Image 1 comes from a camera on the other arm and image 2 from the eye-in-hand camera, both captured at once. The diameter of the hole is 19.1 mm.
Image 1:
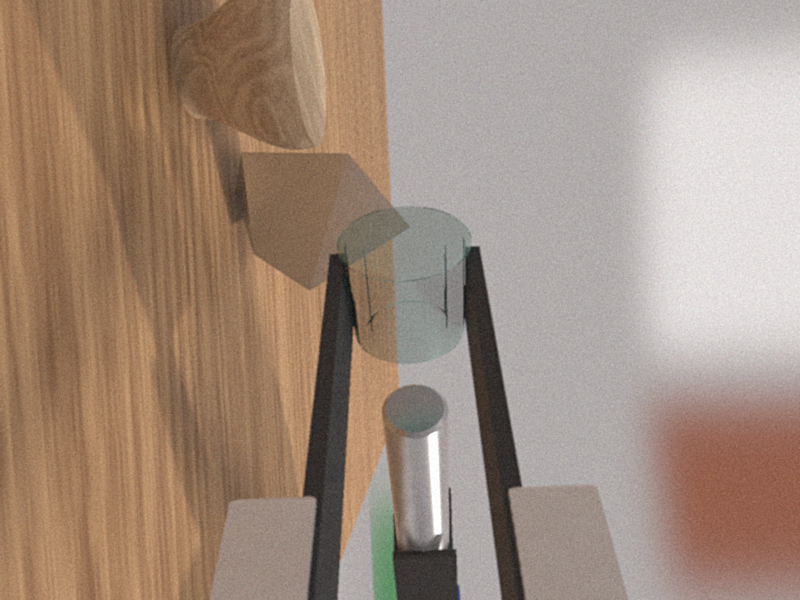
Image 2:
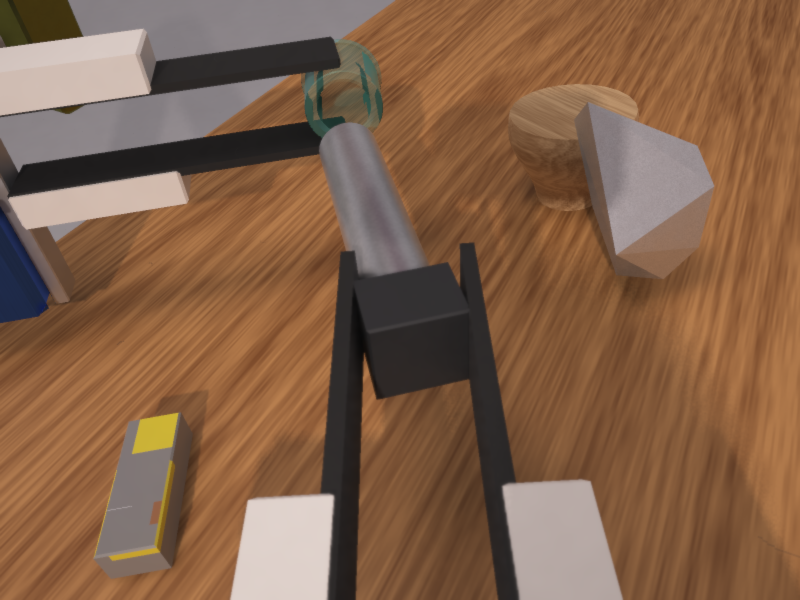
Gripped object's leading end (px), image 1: (414, 407)
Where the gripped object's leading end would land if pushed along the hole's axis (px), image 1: (409, 328)
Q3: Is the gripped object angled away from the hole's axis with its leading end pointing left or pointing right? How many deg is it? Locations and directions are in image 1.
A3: 0°
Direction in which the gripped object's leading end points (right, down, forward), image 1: [-0.05, -0.73, -0.69]
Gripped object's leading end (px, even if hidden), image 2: (347, 148)
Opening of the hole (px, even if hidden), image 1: (409, 327)
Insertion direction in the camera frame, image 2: [-0.11, -0.66, 0.75]
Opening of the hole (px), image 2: (344, 109)
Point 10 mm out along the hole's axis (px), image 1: (411, 357)
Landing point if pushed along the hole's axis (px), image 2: (344, 109)
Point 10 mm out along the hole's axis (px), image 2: (345, 122)
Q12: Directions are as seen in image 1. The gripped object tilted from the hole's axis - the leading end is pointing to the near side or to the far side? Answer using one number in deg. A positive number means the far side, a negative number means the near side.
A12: -7
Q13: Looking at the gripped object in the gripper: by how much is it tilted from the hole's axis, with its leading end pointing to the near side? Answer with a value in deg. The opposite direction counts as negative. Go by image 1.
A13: 7
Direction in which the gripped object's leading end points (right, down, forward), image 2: [-0.22, -0.64, 0.74]
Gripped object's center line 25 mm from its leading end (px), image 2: (362, 188)
